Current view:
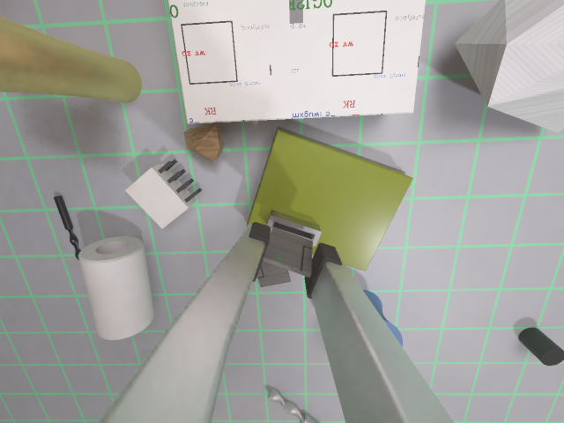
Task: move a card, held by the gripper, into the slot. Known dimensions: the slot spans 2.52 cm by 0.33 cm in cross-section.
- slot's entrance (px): (293, 231)
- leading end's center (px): (292, 235)
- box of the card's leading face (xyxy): [272, 226, 312, 244]
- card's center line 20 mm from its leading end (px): (288, 253)
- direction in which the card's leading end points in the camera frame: [0.13, -0.38, 0.92]
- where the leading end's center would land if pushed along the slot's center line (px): (292, 229)
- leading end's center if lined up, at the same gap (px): (293, 236)
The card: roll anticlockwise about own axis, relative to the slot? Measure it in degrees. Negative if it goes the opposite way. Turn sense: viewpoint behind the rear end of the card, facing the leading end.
0
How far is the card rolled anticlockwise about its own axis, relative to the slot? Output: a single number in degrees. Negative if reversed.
0
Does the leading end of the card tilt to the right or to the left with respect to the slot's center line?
right
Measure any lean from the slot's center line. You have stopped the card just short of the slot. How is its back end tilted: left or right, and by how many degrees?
Left, 6°
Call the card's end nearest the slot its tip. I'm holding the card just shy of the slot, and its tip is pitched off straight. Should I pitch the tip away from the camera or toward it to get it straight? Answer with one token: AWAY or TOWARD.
AWAY
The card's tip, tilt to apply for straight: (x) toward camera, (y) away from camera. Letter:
y
